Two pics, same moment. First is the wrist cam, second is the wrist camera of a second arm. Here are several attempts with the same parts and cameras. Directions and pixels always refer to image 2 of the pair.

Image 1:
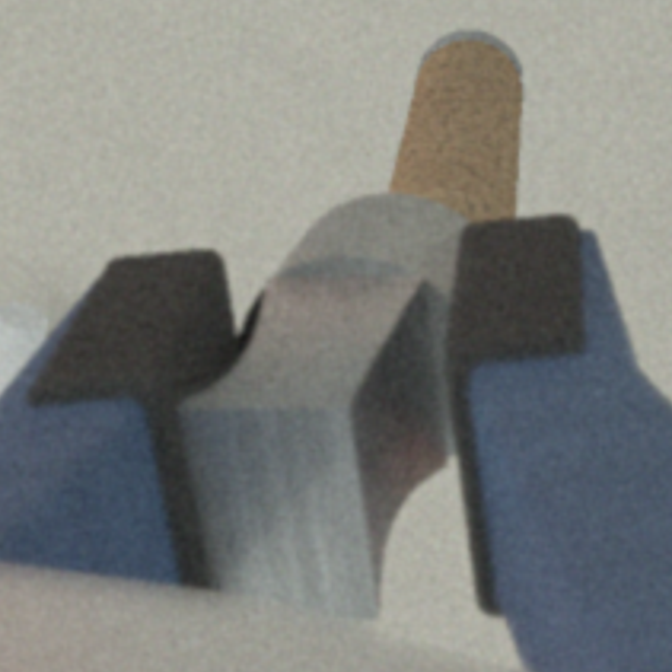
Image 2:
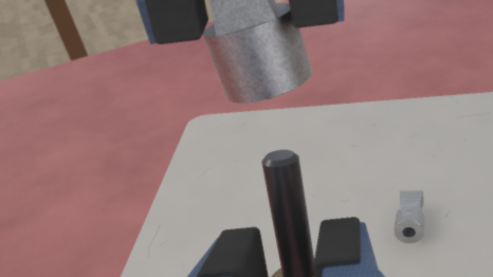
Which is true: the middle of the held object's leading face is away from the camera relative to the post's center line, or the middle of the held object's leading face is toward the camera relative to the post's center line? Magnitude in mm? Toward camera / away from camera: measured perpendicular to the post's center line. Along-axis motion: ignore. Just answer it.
10 mm away
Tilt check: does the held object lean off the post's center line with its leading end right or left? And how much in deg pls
9° right
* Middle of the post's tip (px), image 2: (279, 155)

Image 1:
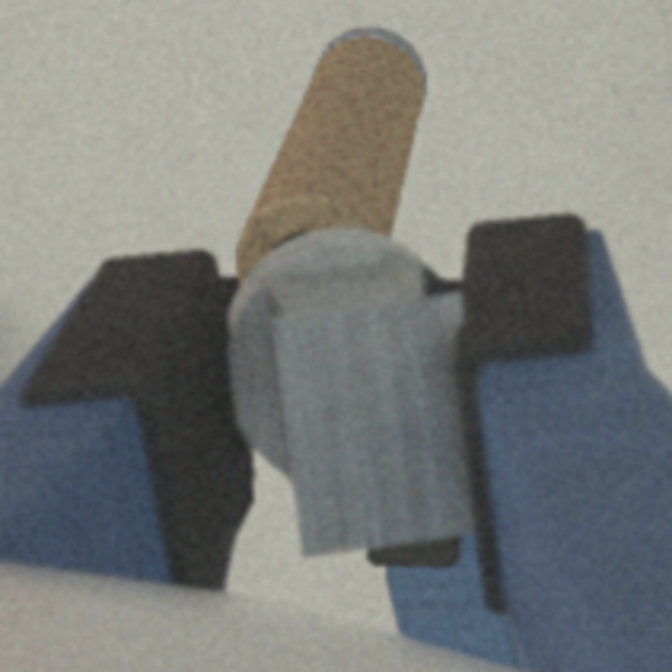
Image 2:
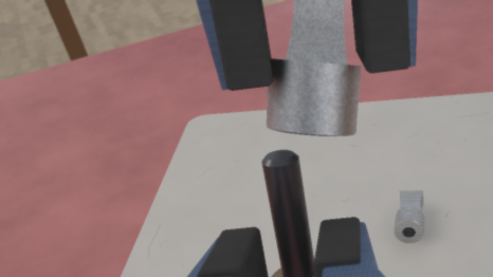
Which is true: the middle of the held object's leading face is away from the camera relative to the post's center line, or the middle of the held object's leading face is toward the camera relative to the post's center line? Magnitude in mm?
4 mm away
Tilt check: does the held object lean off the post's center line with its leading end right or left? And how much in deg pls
11° left
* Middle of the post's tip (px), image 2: (279, 155)

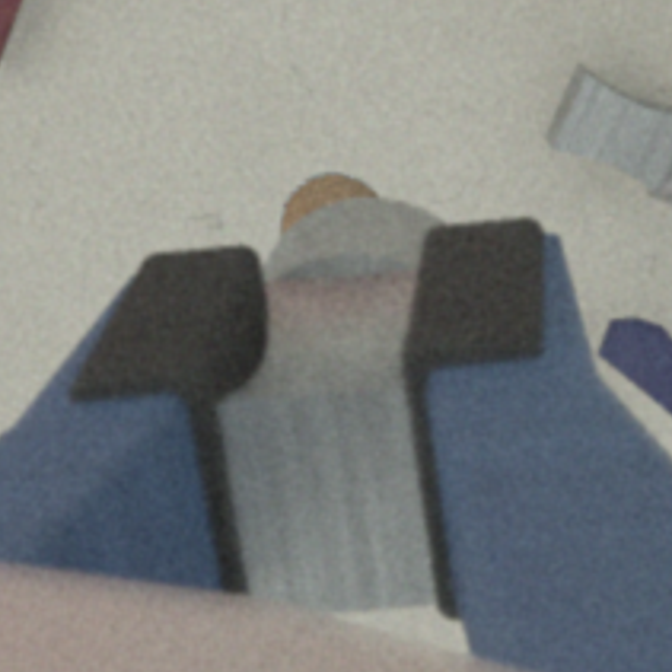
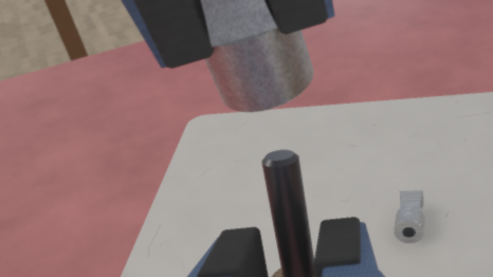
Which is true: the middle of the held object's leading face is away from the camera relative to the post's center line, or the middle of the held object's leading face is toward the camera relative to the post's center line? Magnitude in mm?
1 mm away
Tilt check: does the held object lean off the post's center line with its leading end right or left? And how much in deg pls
10° right
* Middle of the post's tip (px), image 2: (279, 155)

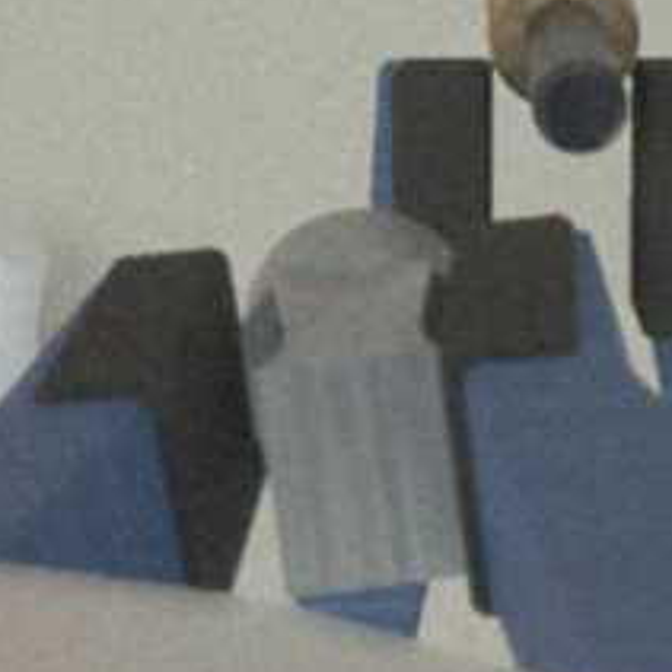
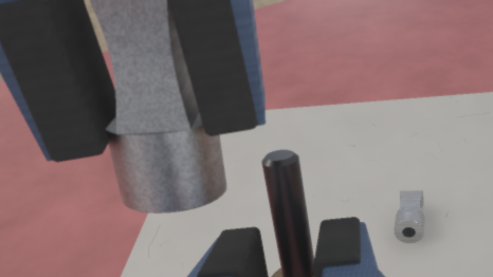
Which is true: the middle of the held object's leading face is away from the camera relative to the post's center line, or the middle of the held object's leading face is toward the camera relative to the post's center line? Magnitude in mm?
12 mm toward
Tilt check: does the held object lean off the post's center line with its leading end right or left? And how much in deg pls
4° left
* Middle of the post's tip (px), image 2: (279, 155)

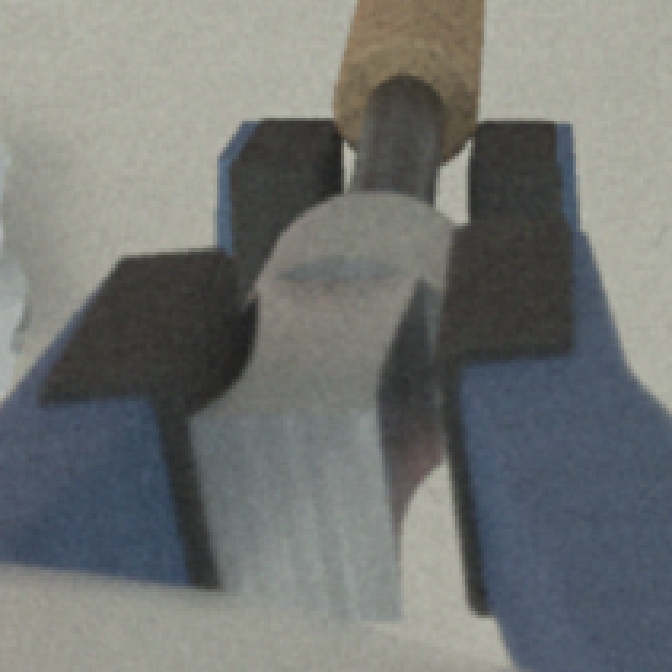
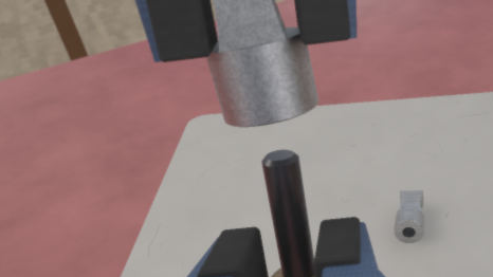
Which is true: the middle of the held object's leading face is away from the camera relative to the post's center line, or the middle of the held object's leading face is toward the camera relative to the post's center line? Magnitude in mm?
1 mm toward
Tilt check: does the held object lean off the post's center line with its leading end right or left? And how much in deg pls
4° right
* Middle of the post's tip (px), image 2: (279, 155)

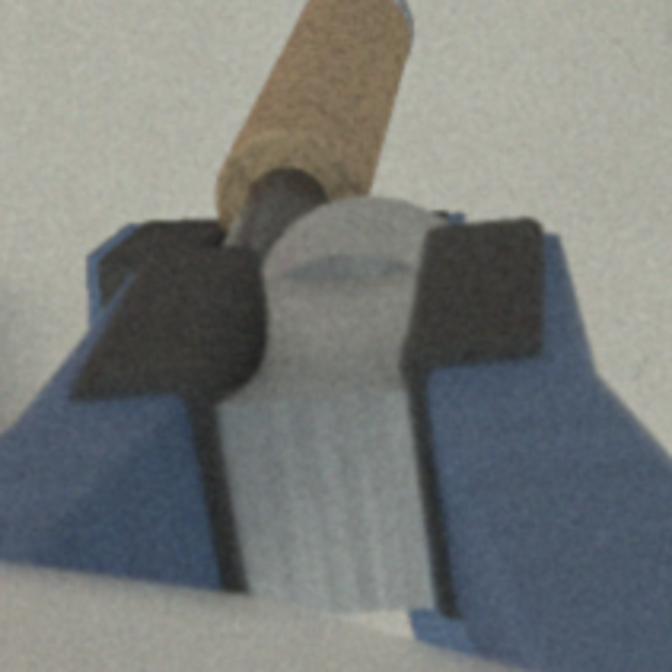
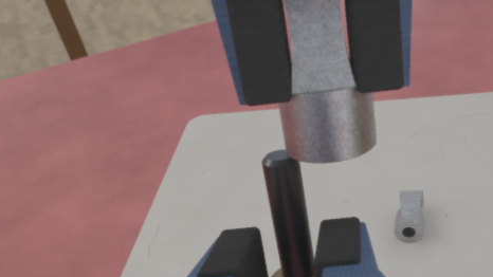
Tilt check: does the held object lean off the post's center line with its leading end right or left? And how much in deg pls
0°
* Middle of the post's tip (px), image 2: (279, 155)
